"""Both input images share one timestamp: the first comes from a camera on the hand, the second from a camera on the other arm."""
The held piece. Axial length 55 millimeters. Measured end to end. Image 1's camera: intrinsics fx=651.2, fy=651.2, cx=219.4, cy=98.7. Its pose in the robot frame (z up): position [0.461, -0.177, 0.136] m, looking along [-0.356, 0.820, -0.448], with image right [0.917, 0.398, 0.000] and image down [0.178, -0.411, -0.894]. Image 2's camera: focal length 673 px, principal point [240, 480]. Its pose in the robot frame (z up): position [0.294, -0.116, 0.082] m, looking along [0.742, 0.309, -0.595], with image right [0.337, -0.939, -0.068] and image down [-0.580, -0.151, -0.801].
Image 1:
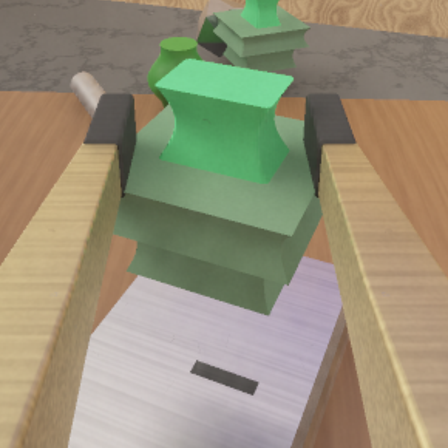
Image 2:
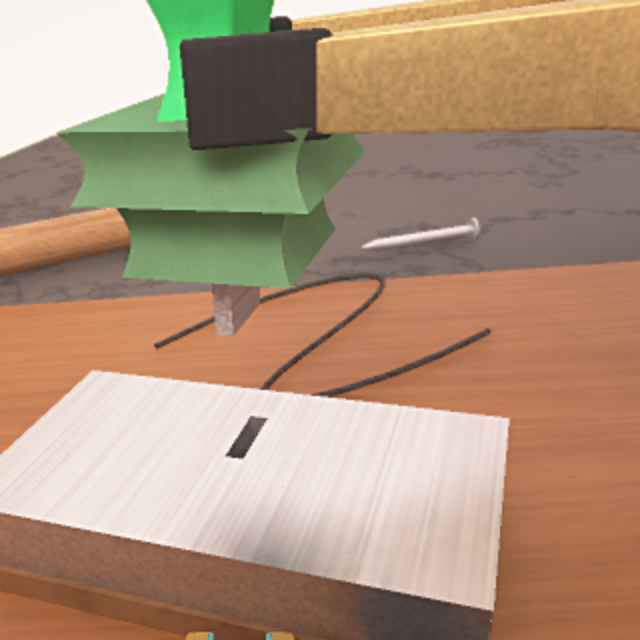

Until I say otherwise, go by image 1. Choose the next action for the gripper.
It's lined up and straight, so push it straight in.

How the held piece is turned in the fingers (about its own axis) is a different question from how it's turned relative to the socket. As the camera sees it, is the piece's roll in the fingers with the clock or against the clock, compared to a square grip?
with the clock

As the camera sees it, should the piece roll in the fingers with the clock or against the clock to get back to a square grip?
against the clock
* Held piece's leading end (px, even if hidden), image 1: [224, 292]
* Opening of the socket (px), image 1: [224, 377]
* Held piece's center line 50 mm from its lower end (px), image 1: [225, 103]
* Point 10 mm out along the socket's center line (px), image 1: [224, 349]
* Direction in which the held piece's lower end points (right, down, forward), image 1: [0.00, 0.89, 0.45]
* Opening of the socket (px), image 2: [247, 436]
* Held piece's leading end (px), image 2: [239, 318]
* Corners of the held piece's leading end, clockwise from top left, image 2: [244, 303], [259, 304], [233, 335], [217, 334]
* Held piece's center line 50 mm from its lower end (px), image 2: [218, 24]
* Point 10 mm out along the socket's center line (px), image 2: [244, 398]
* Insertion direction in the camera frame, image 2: [0.07, 0.80, 0.60]
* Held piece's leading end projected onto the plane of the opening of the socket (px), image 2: [247, 436]
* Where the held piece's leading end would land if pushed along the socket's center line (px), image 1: [223, 377]
